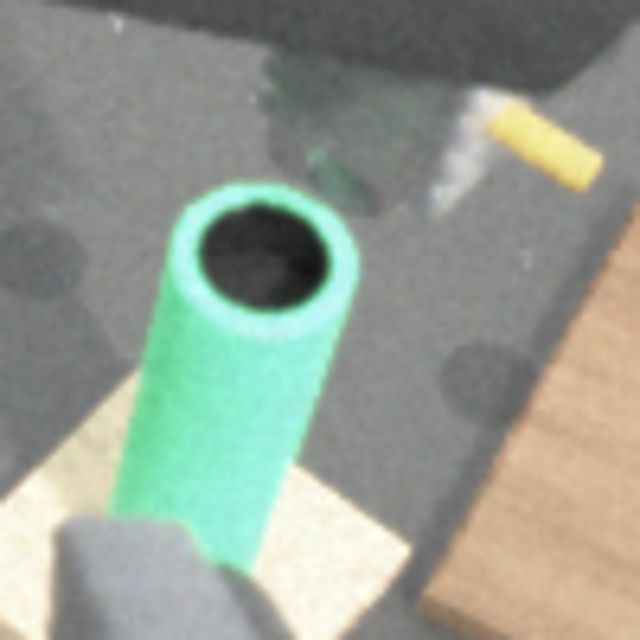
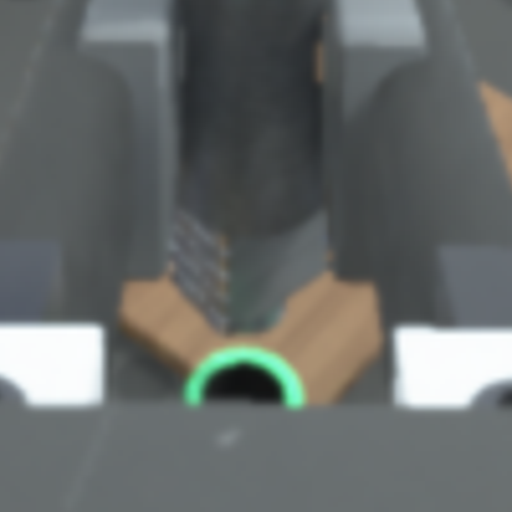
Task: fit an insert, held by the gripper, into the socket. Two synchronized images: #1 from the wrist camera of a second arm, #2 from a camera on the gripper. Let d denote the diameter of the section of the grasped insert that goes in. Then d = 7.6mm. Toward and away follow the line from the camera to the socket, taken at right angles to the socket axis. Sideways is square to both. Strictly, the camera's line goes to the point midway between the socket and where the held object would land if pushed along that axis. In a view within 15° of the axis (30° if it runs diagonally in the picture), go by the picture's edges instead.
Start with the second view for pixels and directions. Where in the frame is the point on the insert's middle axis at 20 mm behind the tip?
(250, 182)

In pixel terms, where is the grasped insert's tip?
(249, 305)

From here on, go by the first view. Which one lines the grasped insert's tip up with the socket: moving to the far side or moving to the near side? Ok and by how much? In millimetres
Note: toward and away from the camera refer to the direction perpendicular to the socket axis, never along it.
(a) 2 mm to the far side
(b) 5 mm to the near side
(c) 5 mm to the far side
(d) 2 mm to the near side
d

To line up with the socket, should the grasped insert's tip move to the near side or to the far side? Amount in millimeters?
Near side, 2 mm

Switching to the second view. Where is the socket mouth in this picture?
(243, 397)

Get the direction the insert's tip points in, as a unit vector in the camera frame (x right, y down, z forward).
[-0.01, 0.72, 0.69]

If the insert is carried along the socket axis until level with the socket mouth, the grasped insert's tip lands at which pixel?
(249, 355)

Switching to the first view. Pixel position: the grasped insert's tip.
(367, 170)

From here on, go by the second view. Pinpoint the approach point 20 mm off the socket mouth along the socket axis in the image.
(244, 285)

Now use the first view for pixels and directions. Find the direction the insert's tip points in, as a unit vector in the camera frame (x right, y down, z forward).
[0.02, 0.48, 0.88]

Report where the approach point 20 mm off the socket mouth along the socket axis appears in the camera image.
(319, 69)

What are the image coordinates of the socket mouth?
(264, 257)

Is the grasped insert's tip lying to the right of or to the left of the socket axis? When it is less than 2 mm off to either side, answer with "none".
Right

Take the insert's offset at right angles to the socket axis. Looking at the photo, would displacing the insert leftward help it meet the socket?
Yes

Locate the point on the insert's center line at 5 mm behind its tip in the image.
(383, 123)

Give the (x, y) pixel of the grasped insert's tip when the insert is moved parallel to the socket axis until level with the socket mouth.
(340, 254)

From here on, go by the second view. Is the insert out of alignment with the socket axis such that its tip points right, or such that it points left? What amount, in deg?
0 degrees

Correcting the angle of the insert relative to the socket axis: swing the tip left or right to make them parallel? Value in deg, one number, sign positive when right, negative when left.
0
